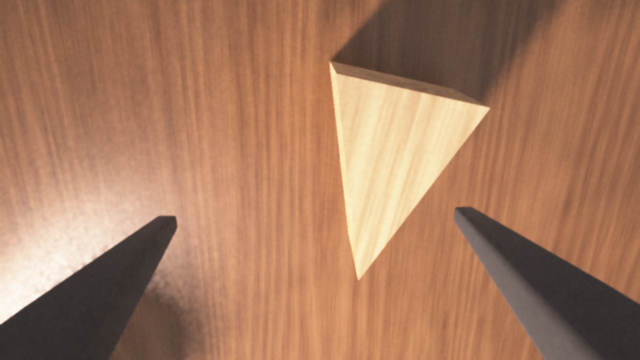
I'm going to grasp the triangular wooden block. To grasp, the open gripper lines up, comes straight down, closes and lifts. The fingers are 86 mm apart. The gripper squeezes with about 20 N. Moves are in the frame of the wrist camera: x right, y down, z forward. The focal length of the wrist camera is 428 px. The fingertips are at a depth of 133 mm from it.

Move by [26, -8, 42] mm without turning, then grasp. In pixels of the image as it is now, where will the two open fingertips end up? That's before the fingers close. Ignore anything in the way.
[275, 192] and [484, 186]

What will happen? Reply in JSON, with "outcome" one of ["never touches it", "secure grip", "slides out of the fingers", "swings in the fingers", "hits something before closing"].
{"outcome": "secure grip"}
